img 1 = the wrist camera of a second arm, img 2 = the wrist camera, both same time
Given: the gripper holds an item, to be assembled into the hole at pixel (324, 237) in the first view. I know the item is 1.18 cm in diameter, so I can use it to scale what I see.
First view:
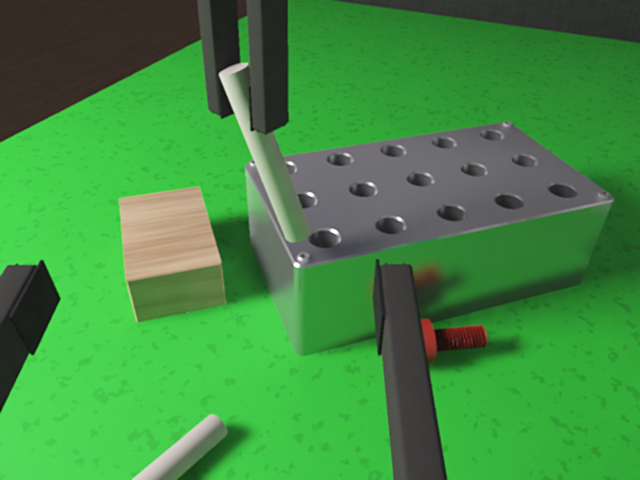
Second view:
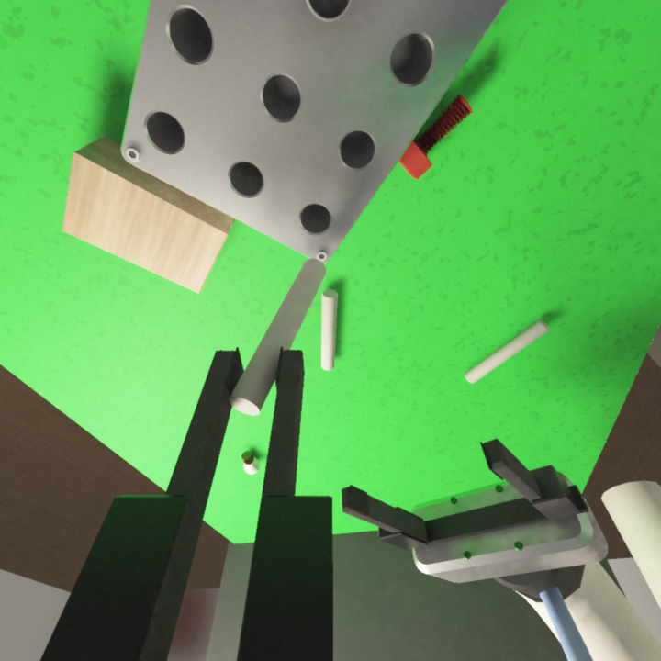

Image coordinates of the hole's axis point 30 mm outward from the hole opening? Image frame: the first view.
(326, 184)
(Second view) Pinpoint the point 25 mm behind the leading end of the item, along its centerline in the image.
(297, 302)
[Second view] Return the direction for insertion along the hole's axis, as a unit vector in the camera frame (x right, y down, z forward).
[0.00, -0.67, 0.74]
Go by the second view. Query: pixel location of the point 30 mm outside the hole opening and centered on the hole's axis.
(313, 251)
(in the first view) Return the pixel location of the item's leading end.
(298, 235)
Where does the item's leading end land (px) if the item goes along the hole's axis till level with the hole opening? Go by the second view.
(316, 255)
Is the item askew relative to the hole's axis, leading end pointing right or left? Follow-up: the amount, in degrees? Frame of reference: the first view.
18 degrees right
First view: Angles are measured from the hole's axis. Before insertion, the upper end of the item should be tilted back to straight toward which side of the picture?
Right
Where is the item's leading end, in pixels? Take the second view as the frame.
(315, 267)
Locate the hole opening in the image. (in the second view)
(315, 219)
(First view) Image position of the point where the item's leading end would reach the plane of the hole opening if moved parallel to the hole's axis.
(298, 256)
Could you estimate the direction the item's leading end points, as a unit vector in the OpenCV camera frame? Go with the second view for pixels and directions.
[0.29, -0.74, 0.61]
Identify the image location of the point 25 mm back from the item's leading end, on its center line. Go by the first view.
(280, 188)
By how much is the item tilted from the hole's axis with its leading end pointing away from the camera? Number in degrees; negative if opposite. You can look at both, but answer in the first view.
-5
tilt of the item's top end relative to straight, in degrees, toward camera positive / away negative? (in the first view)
-5°
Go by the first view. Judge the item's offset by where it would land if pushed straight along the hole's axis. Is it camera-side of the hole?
Yes.
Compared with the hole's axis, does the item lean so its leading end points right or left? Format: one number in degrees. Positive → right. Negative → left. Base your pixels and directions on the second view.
16
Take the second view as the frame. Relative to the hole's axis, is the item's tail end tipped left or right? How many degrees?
16 degrees left
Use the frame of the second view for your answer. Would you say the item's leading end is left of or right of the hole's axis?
Right
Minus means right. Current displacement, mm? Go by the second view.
-1.5 mm
